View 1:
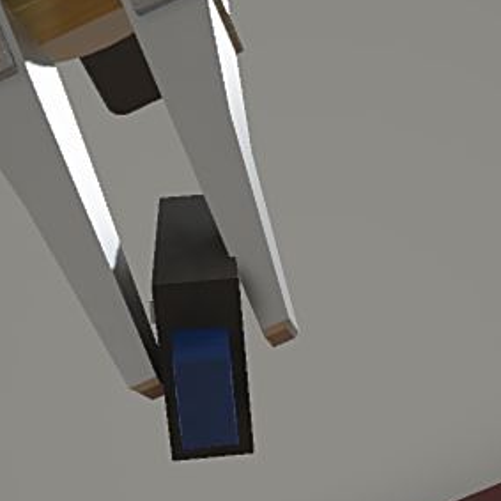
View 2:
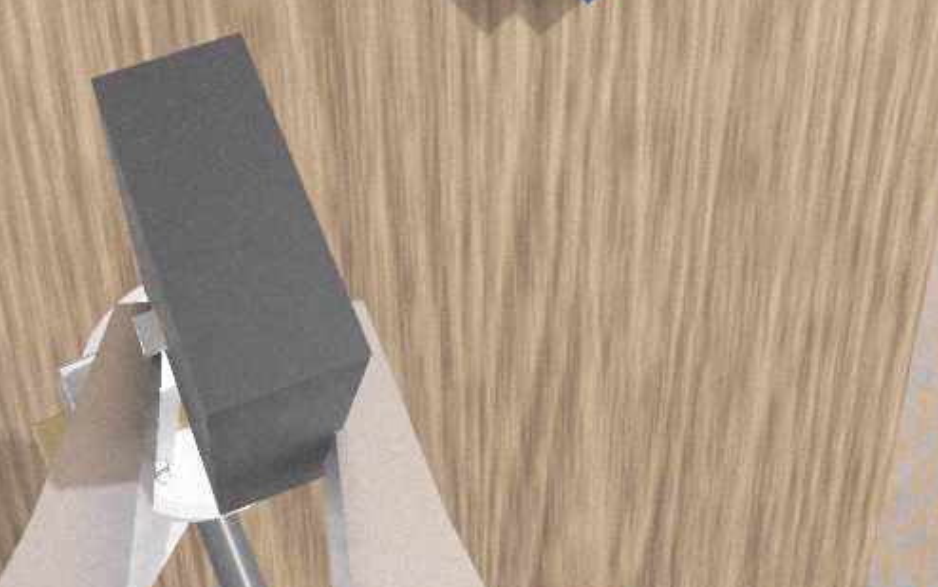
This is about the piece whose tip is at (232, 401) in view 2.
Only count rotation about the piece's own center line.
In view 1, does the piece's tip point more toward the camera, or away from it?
toward
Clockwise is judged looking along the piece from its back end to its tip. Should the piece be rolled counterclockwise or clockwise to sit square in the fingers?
clockwise
